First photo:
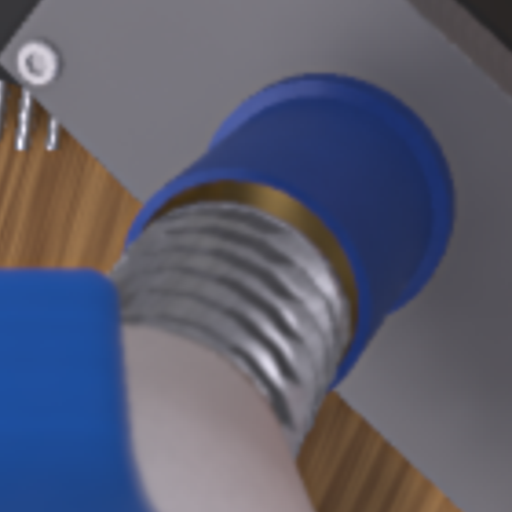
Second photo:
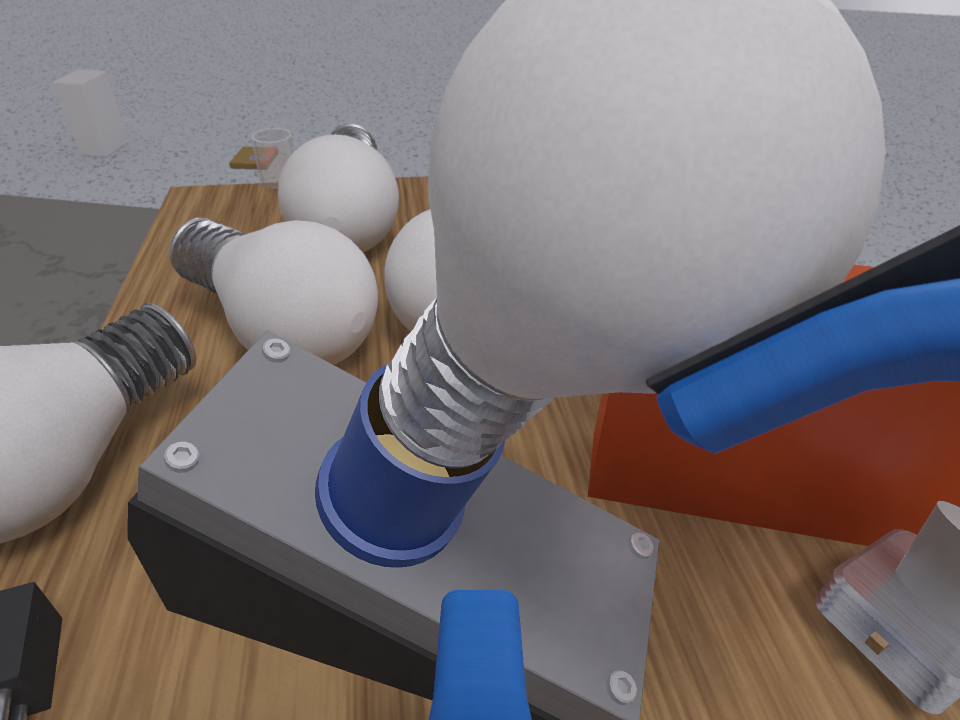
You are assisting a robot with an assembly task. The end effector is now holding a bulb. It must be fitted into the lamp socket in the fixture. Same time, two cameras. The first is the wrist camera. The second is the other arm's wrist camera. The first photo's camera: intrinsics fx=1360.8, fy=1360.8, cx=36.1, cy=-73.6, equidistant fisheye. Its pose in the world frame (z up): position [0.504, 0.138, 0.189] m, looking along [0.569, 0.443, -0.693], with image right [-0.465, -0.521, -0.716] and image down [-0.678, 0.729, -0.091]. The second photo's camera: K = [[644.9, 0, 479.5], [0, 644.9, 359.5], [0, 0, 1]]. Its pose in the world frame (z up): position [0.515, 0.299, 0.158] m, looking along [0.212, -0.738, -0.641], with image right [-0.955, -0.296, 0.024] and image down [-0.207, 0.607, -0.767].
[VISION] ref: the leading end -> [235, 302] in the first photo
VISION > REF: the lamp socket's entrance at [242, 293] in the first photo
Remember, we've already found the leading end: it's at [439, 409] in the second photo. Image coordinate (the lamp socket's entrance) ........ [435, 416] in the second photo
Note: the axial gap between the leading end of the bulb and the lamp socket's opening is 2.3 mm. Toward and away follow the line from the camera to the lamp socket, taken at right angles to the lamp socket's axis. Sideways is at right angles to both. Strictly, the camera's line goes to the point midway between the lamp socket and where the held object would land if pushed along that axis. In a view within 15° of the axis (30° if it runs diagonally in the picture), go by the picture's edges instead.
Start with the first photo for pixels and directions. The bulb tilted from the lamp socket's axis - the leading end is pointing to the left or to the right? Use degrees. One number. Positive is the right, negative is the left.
-8
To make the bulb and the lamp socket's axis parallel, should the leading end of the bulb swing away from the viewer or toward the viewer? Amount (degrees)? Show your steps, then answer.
Leading end at [235, 302]
20 mm back along its center line: [172, 408]
If it were straight, that would be at [156, 386]
The difference has a component of 6.1 px away from the viewer
At about 8.32 px/mm, that's 6.1 / 8.32 = 0.7 mm
Its rear end leans asin(0.7 / 20) = 2° that way, so its leading end points toward the viewer
Answer: away, 2°
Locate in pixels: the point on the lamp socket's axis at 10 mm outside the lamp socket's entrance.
[206, 332]
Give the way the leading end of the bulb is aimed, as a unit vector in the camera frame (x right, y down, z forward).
[0.41, -0.28, 0.87]
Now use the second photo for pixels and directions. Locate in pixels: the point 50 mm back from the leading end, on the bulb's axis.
[601, 225]
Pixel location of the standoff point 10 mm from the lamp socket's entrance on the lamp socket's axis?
[453, 384]
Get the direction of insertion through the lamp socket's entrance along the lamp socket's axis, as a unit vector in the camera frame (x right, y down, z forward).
[-0.37, 0.64, 0.67]
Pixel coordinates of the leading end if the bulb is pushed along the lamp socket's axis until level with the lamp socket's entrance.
[435, 416]
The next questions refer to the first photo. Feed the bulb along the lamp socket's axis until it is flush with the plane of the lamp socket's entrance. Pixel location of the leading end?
[242, 294]
